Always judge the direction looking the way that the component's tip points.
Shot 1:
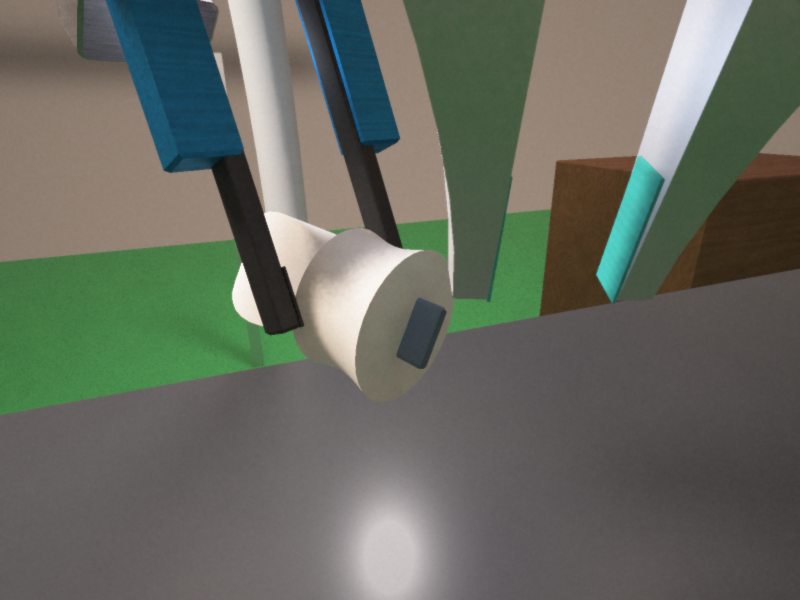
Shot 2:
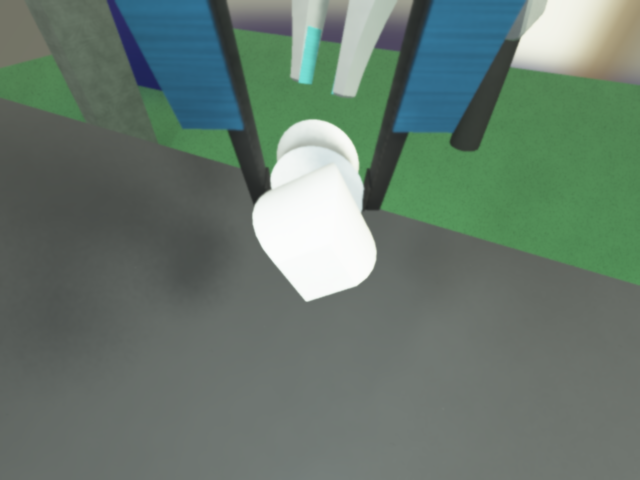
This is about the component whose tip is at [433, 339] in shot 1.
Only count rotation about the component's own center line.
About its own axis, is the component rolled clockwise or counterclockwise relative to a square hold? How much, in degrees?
27.2° counterclockwise
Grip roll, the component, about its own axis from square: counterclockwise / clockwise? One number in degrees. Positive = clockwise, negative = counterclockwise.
-27.2
